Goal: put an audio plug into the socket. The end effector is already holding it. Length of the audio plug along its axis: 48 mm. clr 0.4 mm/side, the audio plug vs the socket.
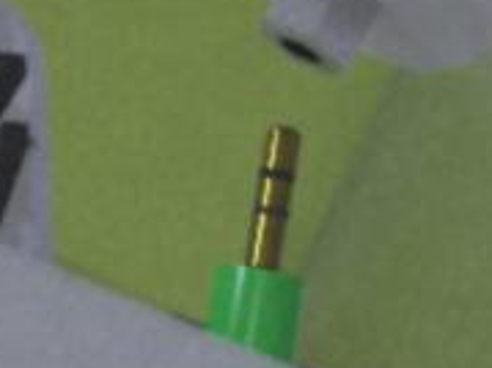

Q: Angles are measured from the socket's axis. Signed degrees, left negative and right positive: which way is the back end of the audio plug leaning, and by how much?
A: +18°

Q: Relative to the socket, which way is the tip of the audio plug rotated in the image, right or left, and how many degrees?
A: Left, 18 degrees

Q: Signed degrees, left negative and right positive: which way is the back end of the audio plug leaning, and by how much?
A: +18°

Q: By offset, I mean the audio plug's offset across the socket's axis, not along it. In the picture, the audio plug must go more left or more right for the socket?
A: More left

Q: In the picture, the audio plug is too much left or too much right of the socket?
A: Too much right

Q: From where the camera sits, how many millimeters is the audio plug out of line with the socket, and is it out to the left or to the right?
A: 2.1 mm, to the right

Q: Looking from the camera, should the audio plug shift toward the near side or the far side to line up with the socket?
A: Near side

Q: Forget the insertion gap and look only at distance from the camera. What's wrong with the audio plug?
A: Too far from the camera.
